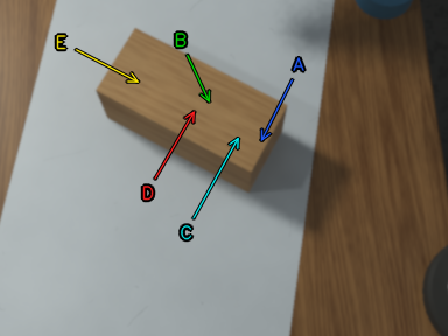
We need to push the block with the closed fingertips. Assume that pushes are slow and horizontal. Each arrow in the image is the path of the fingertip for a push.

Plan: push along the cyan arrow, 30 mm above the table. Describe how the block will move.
It slides, and turns counterclockwise by about 40° (seen from above).

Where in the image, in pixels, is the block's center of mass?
[193, 111]

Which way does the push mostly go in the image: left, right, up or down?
up
